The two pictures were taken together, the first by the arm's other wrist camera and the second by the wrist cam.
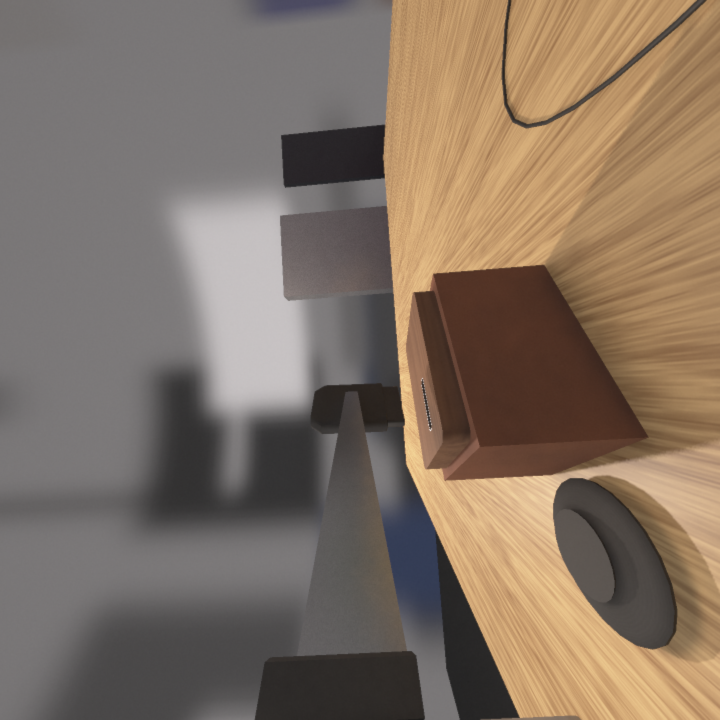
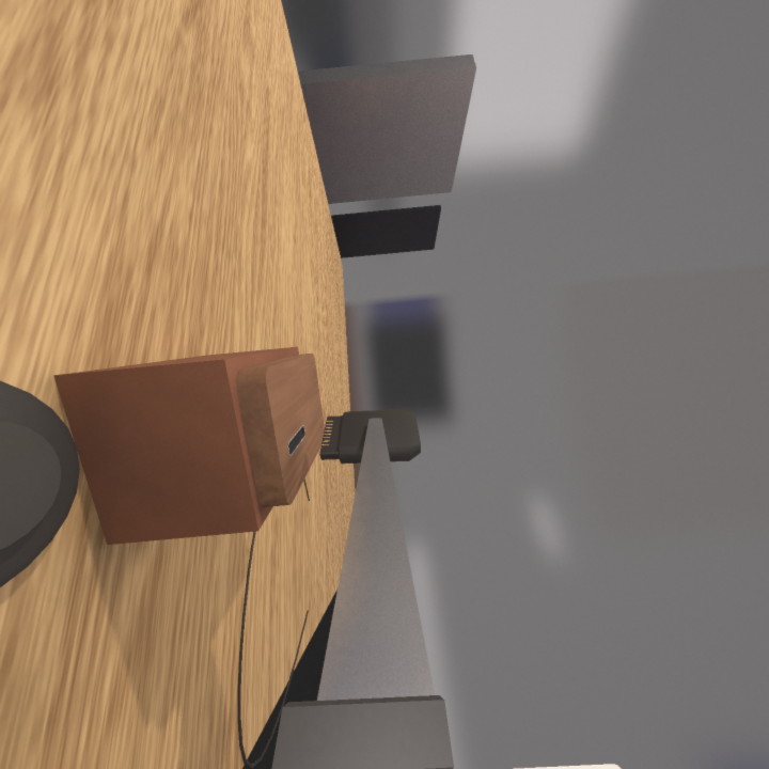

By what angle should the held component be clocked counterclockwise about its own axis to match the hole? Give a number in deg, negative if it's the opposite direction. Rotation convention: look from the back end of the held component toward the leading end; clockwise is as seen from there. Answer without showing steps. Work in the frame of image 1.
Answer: -23

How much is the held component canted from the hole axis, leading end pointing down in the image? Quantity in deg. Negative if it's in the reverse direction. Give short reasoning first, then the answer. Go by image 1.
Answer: Leading end at (400, 405)
50 mm back along its center line: (314, 408)
If it were straight, that would be at (315, 410)
The difference has a component of 1.9 px up in the image
At about 1.73 px/mm, that's 1.9 / 1.73 = 1.1 mm
Its back end leans asin(1.1 / 50) = 1° that way, so its leading end points down in the image
Answer: +1

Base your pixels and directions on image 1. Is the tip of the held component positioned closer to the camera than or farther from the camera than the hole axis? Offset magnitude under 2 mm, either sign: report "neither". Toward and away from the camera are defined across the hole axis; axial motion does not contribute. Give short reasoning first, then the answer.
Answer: Image 1: leading end at (400, 405), hole at (426, 403)
Image 2: leading end at (324, 436), hole at (297, 439)
Let g be the gap along the axis, d the offset away from image 1's camera, and s the offset downward in image 1
s ≈ 0.0 mm
In image 1 it looks 14.5 mm out along the axis: 0.98 g + 0.19 d = 14.5
In image 2 it looks 0.0 mm across the axis (down is positive): -1.0 d - 0.09 s = 0.0
Solving: g = 14.8 mm, d = 0.0 mm
Answer: neither

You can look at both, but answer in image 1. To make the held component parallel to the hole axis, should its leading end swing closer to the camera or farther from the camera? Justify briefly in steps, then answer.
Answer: If it were straight, the held component would be seen about 84° from end-on
It's seen about 81° from end-on
Its back end leans 84 - 81 = 3° closer to the camera, so its leading end points farther from the camera
Answer: Closer

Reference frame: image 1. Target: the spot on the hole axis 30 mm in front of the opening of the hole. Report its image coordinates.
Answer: (374, 406)

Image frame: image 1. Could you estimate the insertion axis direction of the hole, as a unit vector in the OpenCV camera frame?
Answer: [1.00, -0.07, -0.04]

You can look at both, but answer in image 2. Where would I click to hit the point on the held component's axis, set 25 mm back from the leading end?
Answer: (370, 434)

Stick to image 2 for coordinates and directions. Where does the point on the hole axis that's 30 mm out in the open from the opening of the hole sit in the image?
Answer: (352, 434)

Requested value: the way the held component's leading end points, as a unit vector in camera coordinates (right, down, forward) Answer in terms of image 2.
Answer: [-1.00, 0.04, -0.01]

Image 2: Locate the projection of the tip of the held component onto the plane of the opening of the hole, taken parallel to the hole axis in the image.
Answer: (297, 439)

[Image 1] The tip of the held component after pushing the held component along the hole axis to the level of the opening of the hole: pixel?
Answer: (426, 403)
